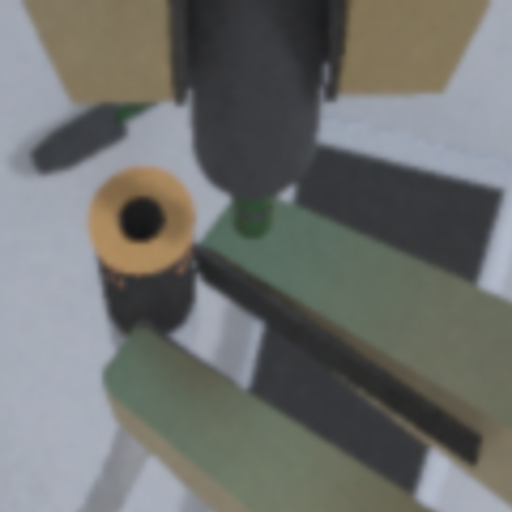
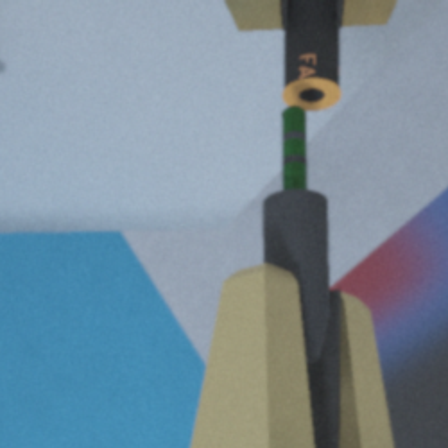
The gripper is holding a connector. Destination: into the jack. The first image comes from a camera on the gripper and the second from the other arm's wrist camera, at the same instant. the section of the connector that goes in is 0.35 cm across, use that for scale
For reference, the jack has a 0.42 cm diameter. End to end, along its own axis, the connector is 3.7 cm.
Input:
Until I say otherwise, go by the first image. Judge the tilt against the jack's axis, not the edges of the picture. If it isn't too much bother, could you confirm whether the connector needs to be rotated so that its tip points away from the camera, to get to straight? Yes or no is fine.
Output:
No
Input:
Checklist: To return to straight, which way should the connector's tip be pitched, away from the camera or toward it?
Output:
The tip should be pitched 2° toward the camera.
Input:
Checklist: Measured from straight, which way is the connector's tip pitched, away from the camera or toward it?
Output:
The tip is pitched 2° away from the camera.
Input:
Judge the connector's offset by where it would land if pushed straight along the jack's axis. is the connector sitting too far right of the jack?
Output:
yes
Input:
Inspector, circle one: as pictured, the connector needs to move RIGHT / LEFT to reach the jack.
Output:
Left
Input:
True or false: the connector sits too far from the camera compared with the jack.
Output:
False
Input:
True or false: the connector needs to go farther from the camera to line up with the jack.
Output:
True
